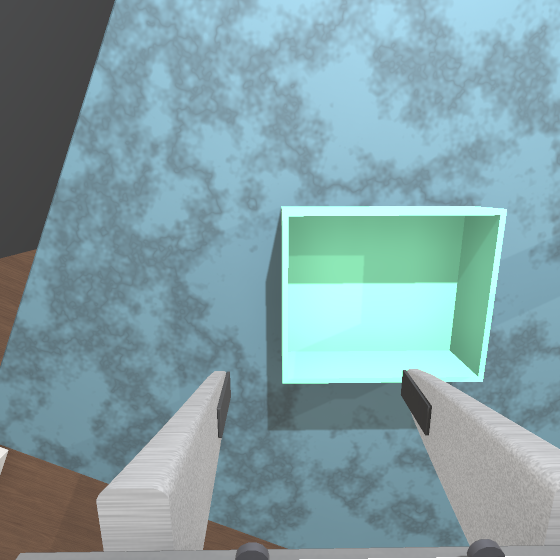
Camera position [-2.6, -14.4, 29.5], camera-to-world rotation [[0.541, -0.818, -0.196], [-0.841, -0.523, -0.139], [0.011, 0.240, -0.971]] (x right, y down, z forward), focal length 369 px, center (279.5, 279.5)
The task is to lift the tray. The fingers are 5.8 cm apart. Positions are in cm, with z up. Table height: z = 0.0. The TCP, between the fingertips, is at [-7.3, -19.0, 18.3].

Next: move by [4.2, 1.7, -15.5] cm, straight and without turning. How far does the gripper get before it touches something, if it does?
About 14.5 cm
